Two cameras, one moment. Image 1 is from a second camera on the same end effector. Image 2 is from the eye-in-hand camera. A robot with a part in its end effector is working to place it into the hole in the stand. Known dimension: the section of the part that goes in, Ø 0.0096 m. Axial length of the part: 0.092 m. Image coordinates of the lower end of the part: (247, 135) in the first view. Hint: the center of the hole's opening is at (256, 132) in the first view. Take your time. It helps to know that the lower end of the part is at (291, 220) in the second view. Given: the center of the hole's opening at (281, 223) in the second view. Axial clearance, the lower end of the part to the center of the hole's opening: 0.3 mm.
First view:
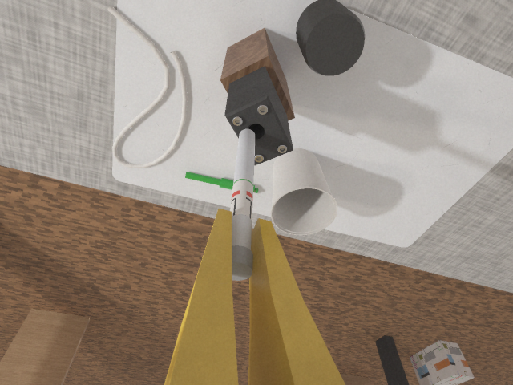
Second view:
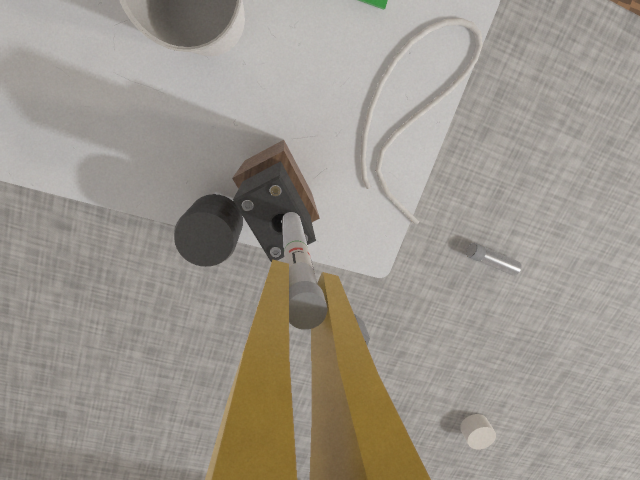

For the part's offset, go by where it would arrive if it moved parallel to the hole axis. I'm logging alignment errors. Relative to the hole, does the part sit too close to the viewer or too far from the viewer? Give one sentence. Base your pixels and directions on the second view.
It sits too close to the viewer.
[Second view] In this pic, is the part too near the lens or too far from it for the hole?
Too near
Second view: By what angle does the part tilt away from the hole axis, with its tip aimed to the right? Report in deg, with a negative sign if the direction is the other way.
-2
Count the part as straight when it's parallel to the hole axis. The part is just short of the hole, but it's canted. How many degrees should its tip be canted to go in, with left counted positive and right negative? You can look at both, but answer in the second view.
-2°
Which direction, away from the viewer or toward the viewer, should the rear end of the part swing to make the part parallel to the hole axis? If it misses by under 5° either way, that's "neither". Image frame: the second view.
neither
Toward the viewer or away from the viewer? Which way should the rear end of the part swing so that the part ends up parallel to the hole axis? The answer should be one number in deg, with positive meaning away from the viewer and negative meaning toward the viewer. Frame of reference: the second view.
1
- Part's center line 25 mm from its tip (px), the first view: (245, 160)
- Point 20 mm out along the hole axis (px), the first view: (256, 151)
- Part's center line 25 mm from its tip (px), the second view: (293, 235)
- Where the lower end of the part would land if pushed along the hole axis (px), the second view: (291, 220)
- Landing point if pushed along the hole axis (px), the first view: (247, 134)
